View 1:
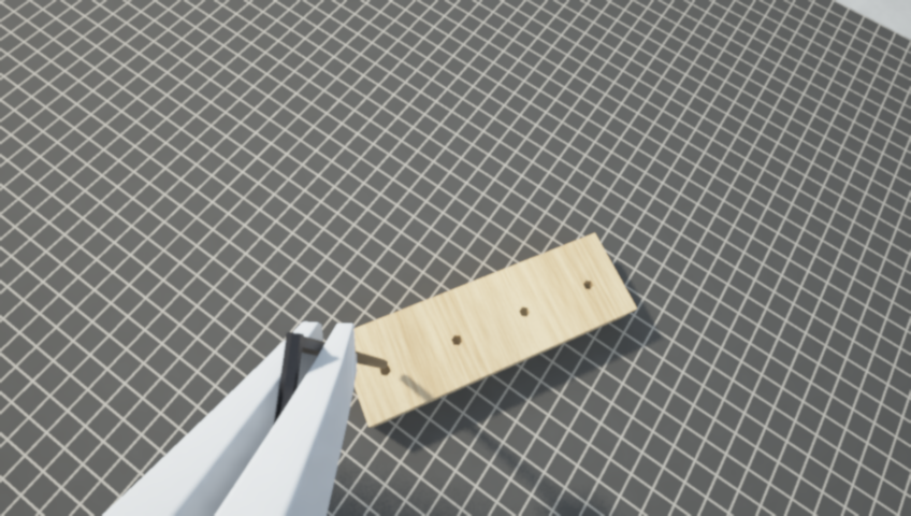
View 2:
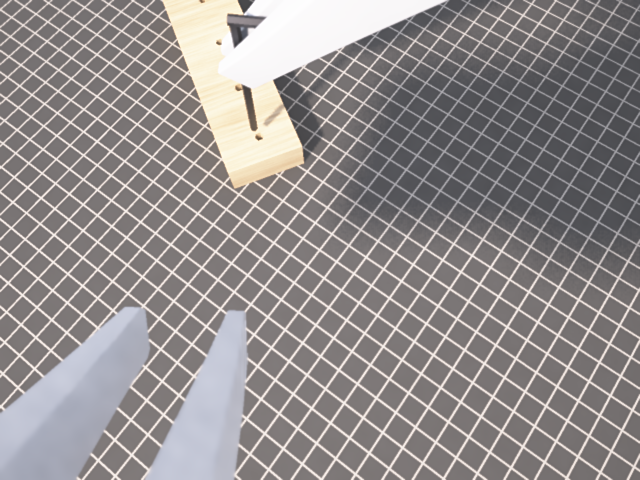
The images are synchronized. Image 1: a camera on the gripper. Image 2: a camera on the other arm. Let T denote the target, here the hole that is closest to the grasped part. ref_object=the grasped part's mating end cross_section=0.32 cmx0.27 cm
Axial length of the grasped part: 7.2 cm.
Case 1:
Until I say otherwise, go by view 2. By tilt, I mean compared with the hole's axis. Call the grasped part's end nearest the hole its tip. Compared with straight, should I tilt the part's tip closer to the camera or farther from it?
Closer to the camera.
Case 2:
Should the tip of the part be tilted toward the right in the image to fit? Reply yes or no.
yes
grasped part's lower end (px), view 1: [383, 364]
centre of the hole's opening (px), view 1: [385, 370]
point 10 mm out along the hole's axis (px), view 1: [382, 366]
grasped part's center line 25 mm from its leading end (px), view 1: [362, 358]
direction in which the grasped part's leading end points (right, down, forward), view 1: [0.09, 0.27, 0.96]
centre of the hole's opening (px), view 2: [259, 136]
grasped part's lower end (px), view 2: [254, 128]
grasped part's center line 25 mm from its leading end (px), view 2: [248, 99]
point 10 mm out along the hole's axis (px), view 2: [255, 123]
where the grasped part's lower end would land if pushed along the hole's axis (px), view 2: [256, 136]
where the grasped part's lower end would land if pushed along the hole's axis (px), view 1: [385, 366]
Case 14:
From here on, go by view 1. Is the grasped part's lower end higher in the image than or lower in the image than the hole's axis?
higher
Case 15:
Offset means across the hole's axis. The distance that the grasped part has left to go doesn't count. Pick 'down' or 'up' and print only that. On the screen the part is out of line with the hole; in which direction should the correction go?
down
